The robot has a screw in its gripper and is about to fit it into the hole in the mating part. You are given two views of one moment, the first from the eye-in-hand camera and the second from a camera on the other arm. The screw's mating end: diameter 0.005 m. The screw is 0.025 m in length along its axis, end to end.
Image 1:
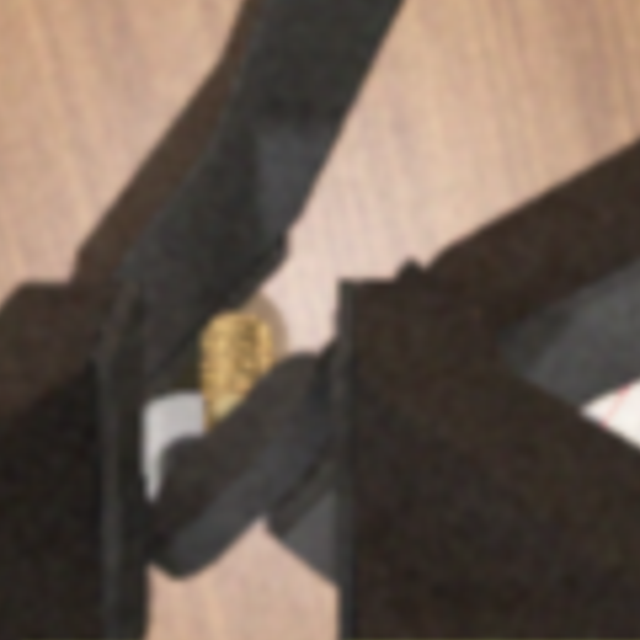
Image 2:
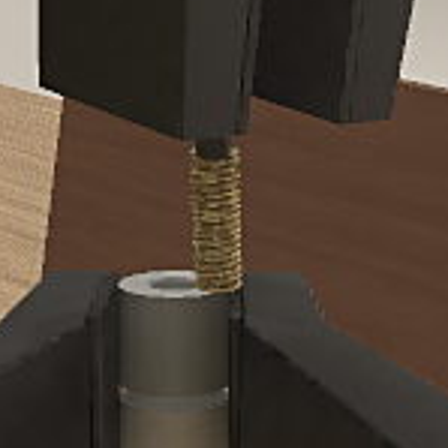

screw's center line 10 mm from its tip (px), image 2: (215, 190)

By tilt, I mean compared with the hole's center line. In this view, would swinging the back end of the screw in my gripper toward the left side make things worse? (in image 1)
No
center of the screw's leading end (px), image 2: (217, 286)
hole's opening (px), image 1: (195, 472)
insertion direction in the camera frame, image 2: [-0.01, 0.99, 0.13]
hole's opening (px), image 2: (175, 283)
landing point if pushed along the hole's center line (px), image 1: (240, 332)
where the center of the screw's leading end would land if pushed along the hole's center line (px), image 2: (217, 307)
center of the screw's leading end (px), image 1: (238, 344)

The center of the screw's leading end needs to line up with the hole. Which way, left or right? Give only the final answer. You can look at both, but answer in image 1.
left
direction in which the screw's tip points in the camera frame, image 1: [-0.06, -0.29, 0.96]
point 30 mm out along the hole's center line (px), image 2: (175, 7)

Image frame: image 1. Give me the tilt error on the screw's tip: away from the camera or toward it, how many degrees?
Away from the camera, 2.2°

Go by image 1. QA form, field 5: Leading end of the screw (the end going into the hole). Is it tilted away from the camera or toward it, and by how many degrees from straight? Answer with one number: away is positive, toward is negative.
2.2°

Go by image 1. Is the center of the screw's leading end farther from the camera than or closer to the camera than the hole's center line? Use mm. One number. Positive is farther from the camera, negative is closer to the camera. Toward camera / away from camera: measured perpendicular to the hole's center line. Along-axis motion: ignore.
-11.4

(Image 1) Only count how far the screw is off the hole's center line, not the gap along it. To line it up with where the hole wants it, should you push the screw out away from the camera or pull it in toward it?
Push out

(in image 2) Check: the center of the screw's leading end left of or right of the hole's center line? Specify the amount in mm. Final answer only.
4.4 mm right

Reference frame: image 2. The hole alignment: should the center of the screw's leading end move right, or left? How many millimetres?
4.4 mm left
